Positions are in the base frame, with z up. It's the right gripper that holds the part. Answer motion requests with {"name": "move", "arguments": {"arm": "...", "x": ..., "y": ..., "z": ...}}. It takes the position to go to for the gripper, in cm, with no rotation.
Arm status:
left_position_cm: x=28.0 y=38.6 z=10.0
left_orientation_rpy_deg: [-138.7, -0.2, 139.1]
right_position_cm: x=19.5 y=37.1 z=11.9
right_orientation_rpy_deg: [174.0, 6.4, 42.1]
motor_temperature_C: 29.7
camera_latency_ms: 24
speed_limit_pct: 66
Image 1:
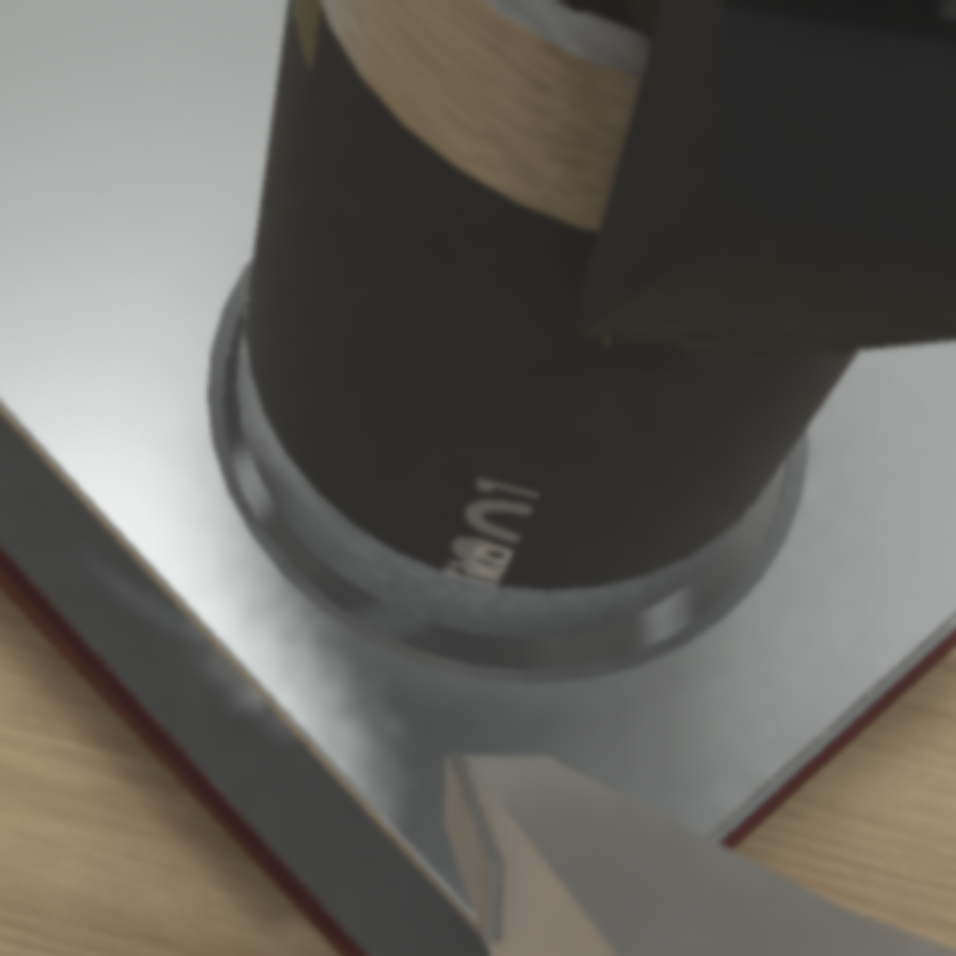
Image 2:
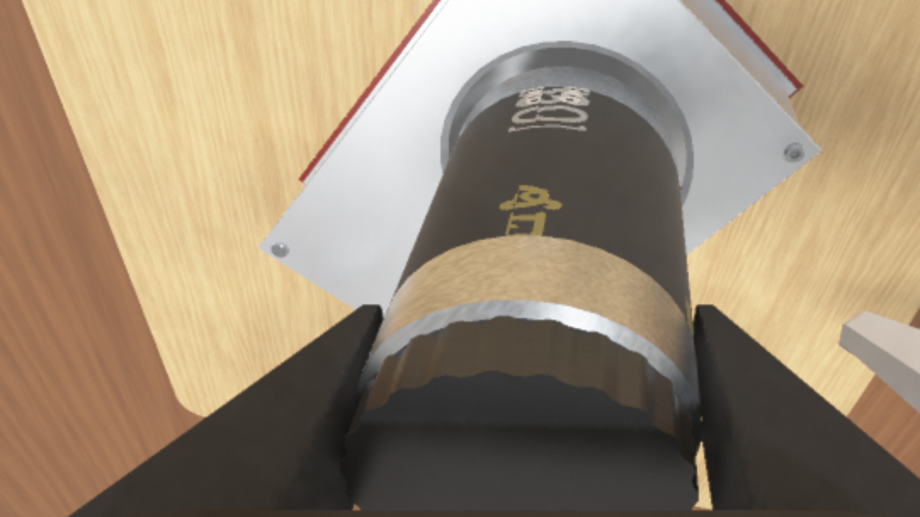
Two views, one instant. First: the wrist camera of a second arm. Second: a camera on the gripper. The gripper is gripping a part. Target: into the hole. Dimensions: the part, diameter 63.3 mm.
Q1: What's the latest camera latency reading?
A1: 24 ms
